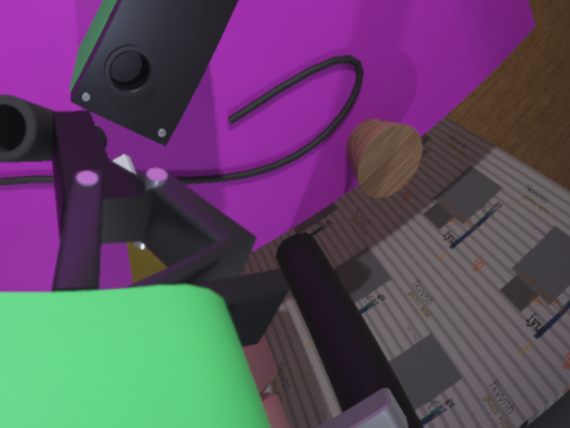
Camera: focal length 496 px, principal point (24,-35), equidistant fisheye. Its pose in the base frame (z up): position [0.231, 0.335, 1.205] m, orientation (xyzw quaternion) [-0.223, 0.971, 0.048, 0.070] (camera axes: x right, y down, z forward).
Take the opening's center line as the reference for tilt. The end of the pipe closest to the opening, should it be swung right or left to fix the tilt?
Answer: It should be swung left.

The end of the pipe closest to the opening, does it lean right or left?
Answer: It leans right.

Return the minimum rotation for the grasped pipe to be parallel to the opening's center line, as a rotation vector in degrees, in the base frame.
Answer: [-10, -19, -3]

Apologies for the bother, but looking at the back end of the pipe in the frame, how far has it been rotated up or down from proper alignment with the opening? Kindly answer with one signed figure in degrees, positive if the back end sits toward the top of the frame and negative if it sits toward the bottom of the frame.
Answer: +17°

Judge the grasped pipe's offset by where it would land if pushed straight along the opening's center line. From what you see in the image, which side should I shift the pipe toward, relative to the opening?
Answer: The right

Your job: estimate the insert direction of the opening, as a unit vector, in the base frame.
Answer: [0.00, 0.15, -0.99]

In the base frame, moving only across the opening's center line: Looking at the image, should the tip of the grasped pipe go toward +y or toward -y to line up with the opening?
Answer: -y

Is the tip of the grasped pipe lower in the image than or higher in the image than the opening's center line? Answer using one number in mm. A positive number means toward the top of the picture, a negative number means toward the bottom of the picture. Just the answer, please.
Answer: -33.1

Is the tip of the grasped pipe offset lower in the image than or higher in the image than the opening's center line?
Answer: lower

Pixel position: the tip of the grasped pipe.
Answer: (89,141)

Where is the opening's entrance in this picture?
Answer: (130,71)

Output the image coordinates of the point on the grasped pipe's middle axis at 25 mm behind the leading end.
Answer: (79,140)

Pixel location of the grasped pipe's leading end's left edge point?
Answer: (71,141)

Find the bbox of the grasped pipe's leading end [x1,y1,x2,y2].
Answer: [71, 124, 106, 159]

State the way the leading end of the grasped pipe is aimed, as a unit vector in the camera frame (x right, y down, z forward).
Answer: [0.30, 0.36, 0.88]

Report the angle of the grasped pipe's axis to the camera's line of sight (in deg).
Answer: 10 degrees

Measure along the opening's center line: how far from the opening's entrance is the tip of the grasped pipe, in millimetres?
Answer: Unclear from nearly end-on: roughly 0 to 24 mm. A look from the side would settle it.

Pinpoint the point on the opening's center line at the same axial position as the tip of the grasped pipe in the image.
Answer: (131,72)

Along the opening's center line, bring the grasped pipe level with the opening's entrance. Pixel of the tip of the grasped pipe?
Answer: (89,139)
